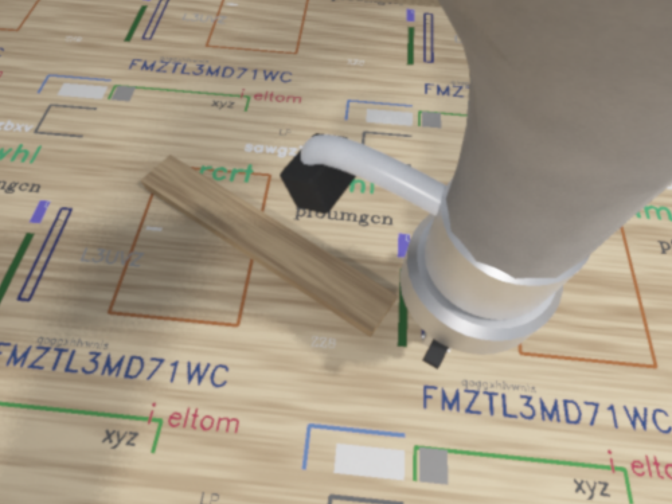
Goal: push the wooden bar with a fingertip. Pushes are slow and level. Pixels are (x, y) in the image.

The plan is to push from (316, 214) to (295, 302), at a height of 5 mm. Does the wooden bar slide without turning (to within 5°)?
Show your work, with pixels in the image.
In the image, it goes mostly down.
The center of mass is at (261, 237).
The push's line passes right of the center of mass.
Pushing down, right of the center of mass, turns it clockwise.
Answer: No
